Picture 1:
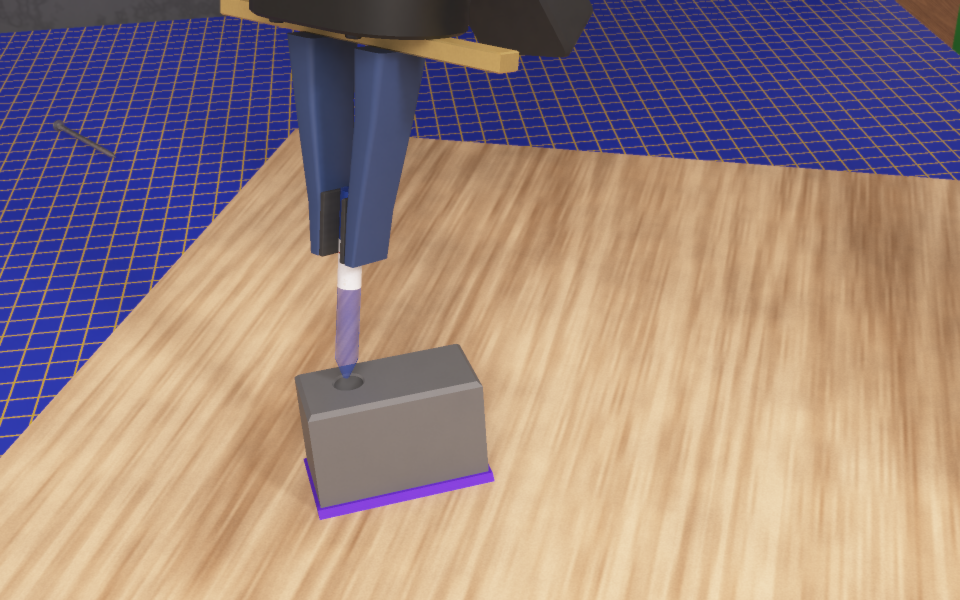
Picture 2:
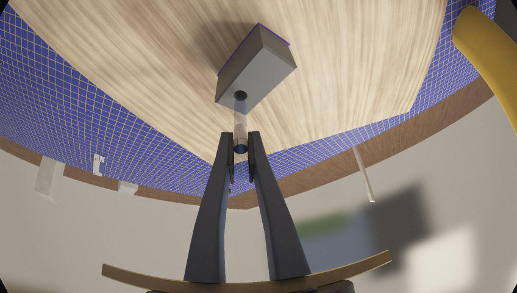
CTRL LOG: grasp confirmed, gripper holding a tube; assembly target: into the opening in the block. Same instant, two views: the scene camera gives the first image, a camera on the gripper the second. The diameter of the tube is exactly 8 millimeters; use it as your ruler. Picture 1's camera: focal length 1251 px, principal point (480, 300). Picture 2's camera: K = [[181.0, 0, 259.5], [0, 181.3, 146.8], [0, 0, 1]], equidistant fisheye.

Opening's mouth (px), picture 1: (348, 381)
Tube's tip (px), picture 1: (346, 377)
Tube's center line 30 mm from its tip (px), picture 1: (348, 296)
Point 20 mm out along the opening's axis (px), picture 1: (342, 332)
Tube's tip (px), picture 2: (240, 98)
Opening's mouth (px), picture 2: (240, 96)
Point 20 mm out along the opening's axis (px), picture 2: (240, 115)
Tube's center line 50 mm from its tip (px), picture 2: (240, 148)
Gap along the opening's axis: 2.3 mm
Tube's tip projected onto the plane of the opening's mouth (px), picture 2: (240, 96)
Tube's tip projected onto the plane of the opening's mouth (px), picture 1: (346, 382)
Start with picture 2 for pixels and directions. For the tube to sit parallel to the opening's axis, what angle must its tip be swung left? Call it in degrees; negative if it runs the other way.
0
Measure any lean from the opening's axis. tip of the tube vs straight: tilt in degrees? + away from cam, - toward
+11°
